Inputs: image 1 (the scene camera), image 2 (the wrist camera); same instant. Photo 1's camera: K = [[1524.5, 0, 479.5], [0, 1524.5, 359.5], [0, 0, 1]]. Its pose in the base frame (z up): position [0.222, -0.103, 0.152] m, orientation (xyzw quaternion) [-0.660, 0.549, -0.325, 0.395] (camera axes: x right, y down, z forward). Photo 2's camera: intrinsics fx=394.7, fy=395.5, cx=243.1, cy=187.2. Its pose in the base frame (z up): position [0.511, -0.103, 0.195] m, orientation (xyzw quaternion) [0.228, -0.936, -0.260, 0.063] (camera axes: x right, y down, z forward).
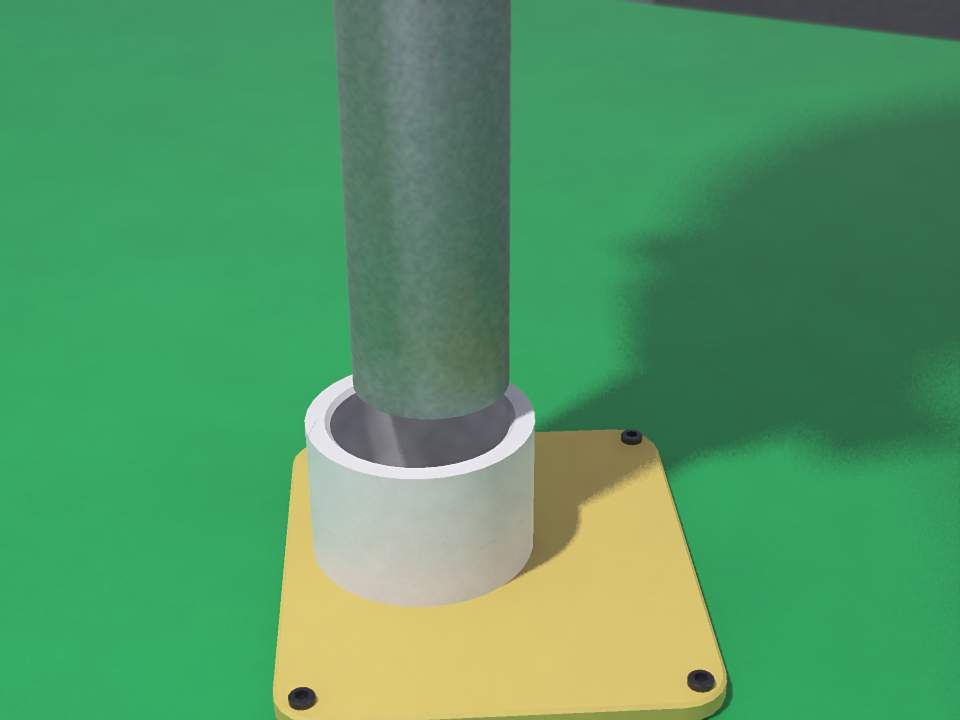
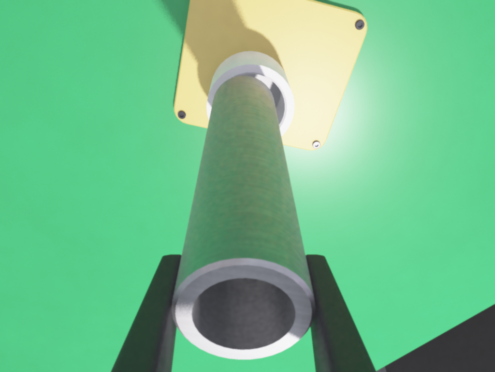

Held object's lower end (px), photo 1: (431, 379)
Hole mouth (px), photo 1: (420, 416)
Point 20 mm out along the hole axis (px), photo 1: (417, 326)
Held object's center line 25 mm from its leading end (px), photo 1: (428, 265)
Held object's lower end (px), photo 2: (243, 106)
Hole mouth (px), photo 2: (250, 109)
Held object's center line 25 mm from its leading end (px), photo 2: (243, 125)
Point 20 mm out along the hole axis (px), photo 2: (251, 123)
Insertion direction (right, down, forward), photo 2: [0.00, -0.52, 0.86]
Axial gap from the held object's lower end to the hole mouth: 5.9 mm
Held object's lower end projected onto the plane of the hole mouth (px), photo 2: (243, 102)
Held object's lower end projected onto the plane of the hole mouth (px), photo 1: (431, 405)

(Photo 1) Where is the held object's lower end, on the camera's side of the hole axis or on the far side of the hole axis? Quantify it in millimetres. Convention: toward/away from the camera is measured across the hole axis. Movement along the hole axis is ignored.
4.3 mm to the far side

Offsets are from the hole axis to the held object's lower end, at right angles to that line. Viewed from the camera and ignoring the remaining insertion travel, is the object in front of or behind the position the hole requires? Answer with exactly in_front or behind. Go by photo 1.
behind

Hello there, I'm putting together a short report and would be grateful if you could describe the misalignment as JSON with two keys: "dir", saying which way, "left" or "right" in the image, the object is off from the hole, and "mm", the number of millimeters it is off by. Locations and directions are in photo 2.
{"dir": "left", "mm": 3.5}

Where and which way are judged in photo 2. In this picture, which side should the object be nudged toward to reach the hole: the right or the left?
It should be nudged toward the right.

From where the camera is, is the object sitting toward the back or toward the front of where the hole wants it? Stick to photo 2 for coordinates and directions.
front
